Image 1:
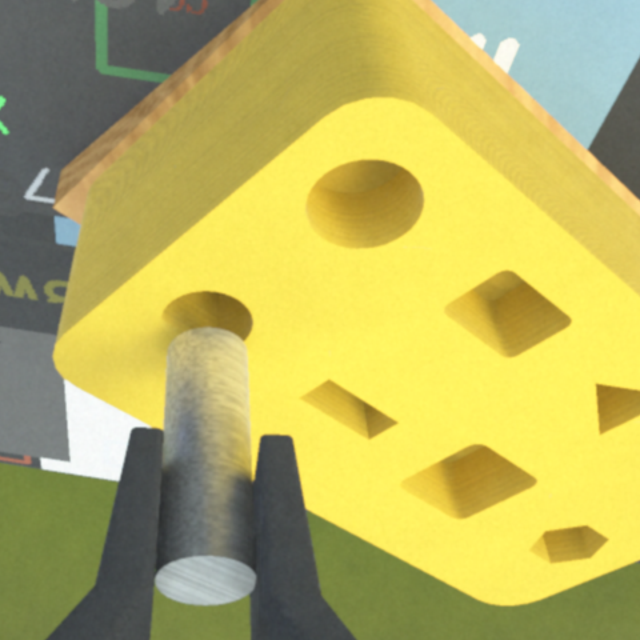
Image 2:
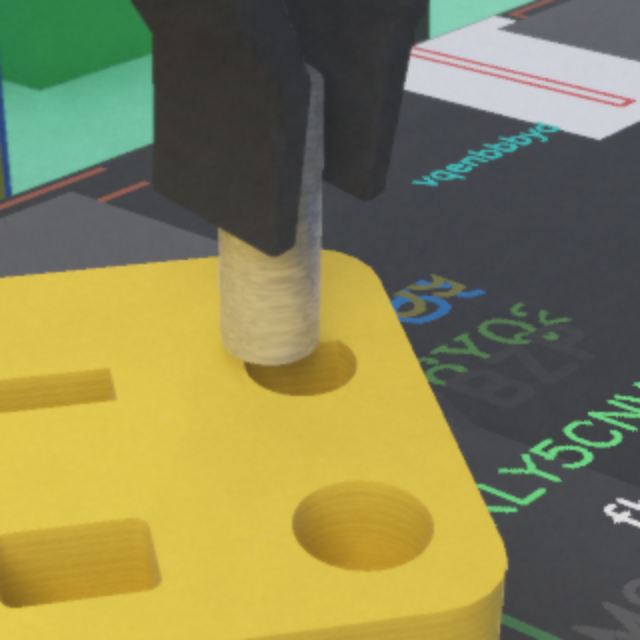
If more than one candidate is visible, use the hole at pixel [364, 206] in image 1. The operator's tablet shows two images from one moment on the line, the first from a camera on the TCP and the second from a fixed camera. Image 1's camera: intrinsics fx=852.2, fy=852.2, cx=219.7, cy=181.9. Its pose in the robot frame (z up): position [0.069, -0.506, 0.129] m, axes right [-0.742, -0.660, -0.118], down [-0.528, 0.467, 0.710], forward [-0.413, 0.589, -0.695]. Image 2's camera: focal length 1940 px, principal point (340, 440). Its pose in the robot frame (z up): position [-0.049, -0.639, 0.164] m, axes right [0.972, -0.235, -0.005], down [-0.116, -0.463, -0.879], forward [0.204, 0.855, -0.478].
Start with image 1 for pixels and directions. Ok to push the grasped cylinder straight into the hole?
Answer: No. Move the grasped cylinder 25.4 mm to the right and 28.5 mm nearer to the camera. Then push it straight in.
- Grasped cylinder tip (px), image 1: (207, 354)
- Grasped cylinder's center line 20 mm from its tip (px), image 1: (206, 461)
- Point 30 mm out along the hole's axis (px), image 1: (394, 372)
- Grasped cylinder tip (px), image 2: (270, 335)
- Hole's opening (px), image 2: (362, 524)
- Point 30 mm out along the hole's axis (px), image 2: (373, 315)
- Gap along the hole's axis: 2.4 mm
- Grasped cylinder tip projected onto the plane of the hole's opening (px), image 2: (270, 350)
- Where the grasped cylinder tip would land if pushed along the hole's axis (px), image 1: (207, 343)
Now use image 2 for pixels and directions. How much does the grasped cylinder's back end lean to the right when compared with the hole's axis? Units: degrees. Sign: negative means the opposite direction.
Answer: -0.7
